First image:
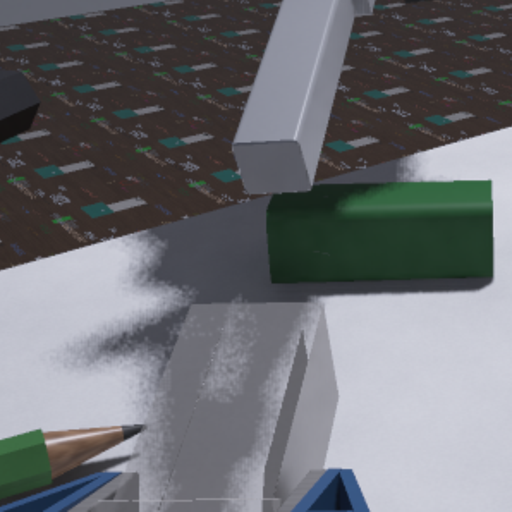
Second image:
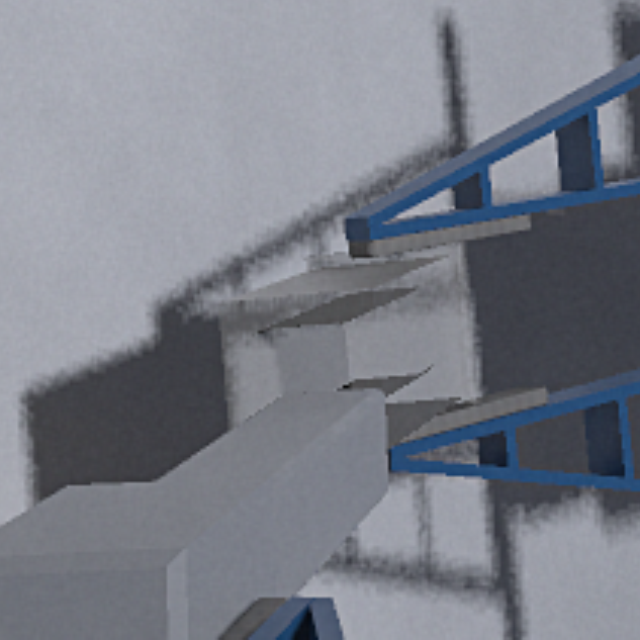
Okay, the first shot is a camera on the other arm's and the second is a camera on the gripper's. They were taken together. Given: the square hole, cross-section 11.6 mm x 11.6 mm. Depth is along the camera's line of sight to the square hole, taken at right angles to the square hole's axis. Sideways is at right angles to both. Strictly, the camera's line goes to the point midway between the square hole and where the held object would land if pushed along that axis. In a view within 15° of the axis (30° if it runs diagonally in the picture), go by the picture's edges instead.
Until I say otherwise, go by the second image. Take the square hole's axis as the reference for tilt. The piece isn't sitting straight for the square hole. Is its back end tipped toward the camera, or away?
Toward
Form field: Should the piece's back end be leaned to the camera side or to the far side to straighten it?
The back end should be leaned 5.8° to the far side.
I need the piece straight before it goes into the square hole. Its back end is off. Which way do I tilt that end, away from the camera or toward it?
Away from the camera.
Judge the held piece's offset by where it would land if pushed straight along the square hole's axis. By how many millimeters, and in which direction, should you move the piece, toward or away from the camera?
11 mm away from the camera
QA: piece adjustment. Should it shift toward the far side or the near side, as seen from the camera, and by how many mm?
Far side, 11 mm
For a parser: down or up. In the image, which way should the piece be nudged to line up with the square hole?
up
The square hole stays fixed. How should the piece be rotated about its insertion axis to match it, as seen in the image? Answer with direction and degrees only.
counterclockwise 3.1 degrees
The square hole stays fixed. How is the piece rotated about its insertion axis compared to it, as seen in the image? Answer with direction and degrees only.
clockwise 3.1 degrees
